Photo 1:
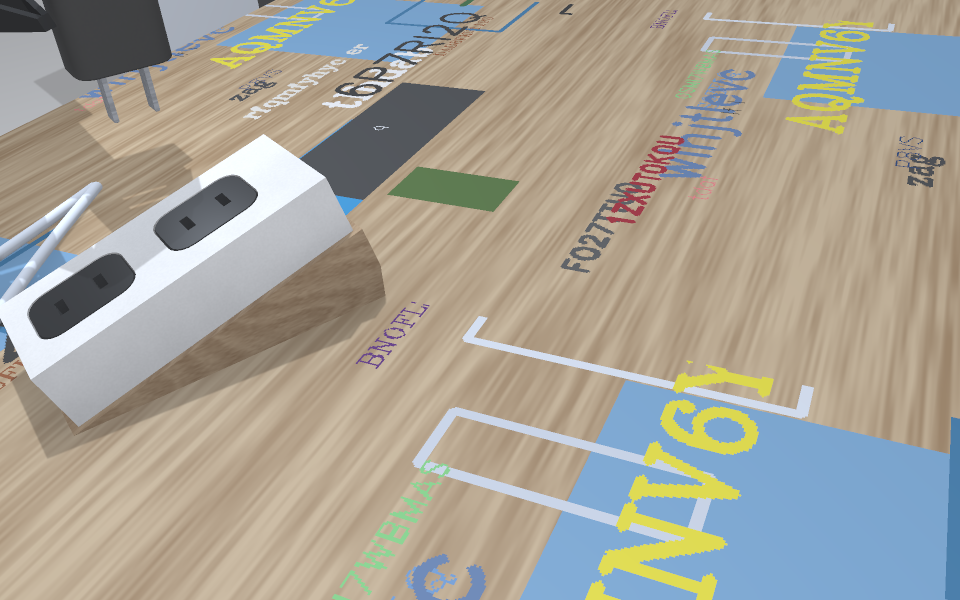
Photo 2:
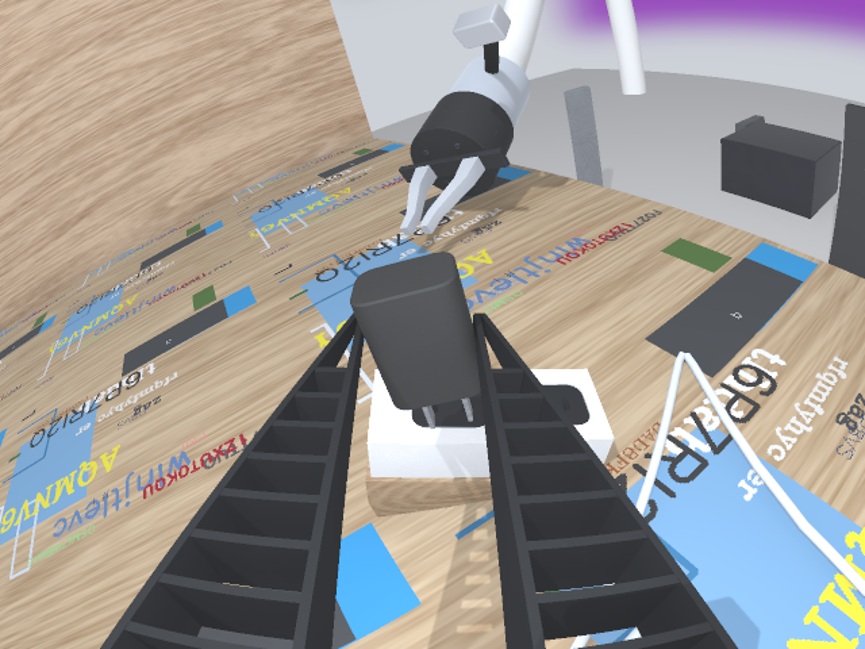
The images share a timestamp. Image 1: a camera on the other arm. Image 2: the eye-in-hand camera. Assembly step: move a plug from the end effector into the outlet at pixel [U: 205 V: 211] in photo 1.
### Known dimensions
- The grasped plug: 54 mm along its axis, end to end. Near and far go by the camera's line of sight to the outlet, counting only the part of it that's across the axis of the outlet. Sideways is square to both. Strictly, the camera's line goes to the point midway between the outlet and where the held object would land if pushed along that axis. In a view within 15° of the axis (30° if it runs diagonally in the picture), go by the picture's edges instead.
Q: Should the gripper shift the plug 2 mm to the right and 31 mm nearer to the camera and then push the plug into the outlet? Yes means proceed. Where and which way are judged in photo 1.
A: No. Tilt the plug's tail end 16 deg to the left, pivoting on its tip. Then make that move, and slide it straight in.
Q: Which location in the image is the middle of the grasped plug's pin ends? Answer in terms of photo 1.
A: (134,114)
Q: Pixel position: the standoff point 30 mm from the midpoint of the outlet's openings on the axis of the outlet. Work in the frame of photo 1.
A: (151,130)
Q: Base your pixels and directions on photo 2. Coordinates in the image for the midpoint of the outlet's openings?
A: (450,405)
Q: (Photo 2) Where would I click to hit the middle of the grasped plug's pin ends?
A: (451,418)
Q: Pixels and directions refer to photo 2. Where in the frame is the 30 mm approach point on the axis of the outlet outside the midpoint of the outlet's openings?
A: (453,347)
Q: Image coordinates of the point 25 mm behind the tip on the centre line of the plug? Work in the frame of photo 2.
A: (431,361)
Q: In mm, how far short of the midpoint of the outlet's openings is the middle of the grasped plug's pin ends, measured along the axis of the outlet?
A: 24 mm
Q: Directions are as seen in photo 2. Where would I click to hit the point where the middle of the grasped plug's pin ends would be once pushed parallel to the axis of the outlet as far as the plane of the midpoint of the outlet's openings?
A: (448,464)
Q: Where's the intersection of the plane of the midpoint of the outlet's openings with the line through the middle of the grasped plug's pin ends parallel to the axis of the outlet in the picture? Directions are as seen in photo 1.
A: (175,174)
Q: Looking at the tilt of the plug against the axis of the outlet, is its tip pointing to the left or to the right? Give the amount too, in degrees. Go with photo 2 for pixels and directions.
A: 16 deg right
